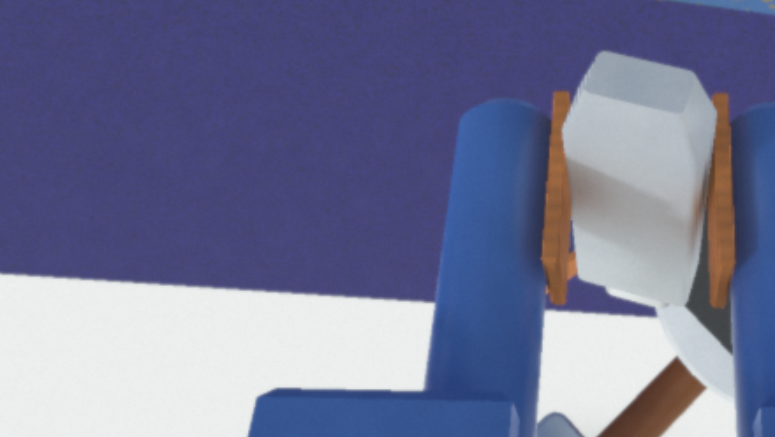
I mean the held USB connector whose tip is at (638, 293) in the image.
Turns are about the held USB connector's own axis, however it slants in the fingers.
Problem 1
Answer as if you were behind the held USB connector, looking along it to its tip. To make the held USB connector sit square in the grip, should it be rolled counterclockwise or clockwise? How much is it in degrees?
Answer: Counterclockwise, 15°
